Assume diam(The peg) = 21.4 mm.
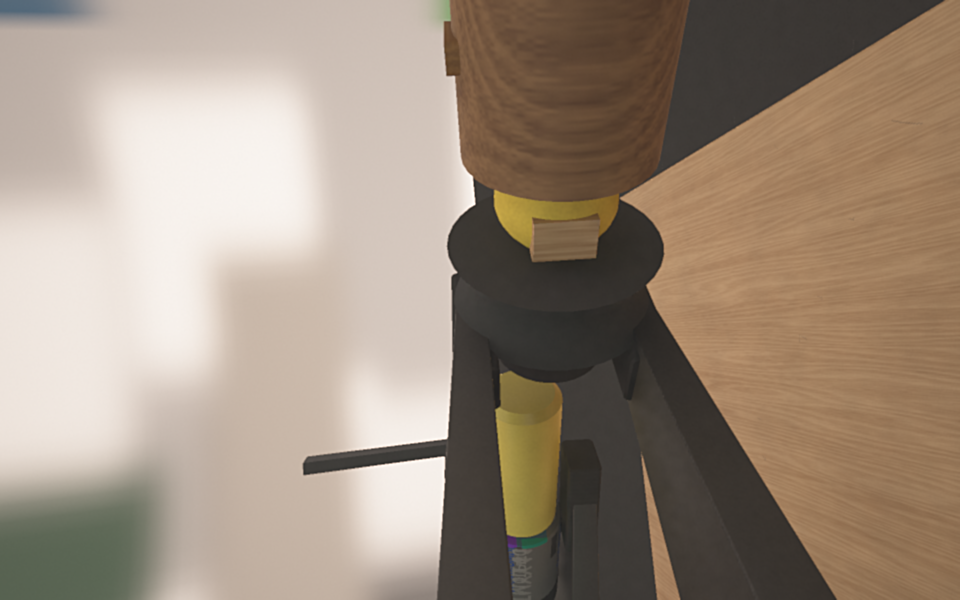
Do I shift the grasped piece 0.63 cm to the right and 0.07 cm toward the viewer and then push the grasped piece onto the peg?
Not yet. That move goes the wrong way. Tilt the grasped piece's rear end 9° away from the viewer, pivoting on its leading end. Move the grasped piece 0.63 cm to the left and 0.07 cm toward the viewer. Then slide it straight on.
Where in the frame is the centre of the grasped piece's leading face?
(547, 342)
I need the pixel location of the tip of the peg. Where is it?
(521, 390)
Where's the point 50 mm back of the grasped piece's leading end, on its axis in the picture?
(557, 157)
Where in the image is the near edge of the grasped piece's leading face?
(547, 383)
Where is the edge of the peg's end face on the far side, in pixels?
(523, 370)
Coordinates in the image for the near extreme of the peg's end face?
(520, 413)
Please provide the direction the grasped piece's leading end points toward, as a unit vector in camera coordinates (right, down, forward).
[0.04, 0.75, 0.66]
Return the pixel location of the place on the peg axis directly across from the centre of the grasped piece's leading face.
(522, 343)
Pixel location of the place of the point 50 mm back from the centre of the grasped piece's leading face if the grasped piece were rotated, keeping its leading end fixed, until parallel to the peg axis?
(556, 141)
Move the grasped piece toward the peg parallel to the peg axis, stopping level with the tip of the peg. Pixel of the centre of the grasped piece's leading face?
(545, 390)
